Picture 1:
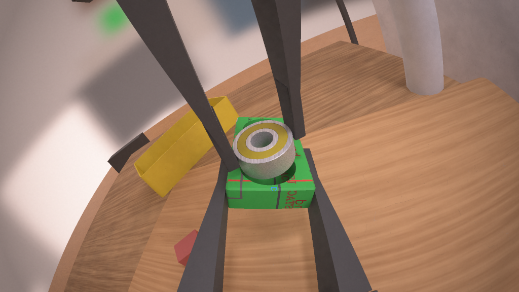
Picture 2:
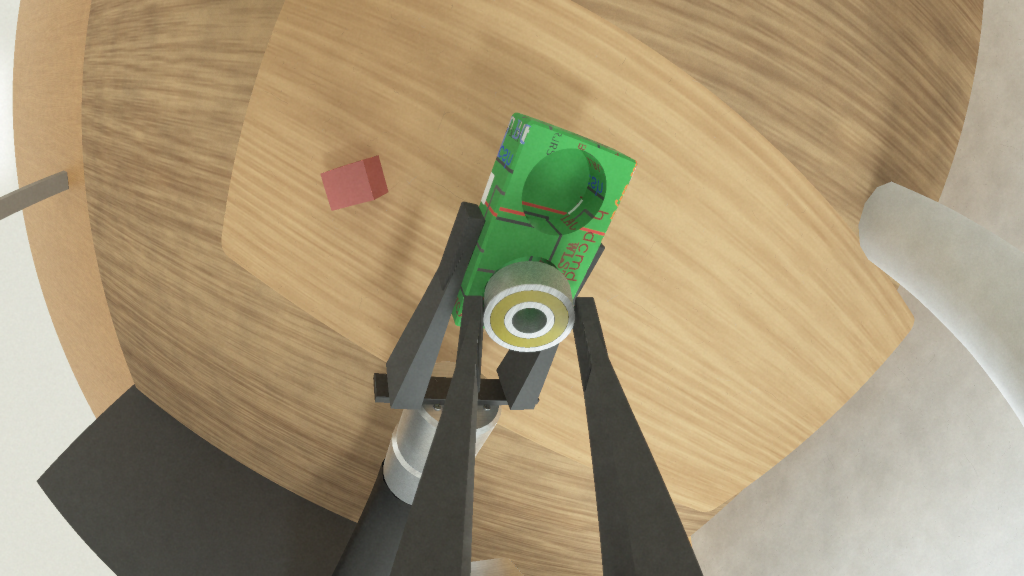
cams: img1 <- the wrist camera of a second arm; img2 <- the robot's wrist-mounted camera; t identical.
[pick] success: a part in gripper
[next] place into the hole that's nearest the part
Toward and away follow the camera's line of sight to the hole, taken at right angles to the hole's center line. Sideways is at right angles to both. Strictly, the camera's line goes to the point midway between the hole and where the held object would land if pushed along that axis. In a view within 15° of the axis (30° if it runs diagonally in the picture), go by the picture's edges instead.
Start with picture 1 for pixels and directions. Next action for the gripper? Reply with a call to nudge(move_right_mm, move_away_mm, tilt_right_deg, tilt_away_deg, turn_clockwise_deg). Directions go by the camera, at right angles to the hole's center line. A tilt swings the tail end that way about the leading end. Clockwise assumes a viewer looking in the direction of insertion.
nudge(1.0, -2.2, 14, 11, 0)
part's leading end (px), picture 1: (267, 155)
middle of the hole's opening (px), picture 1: (267, 164)
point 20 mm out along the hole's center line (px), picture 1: (269, 141)
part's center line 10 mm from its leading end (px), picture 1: (263, 146)
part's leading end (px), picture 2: (527, 296)
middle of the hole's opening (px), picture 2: (523, 293)
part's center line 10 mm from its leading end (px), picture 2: (528, 311)
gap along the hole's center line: 6 mm
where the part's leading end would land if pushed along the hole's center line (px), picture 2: (523, 289)
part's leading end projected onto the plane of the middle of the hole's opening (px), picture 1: (266, 162)
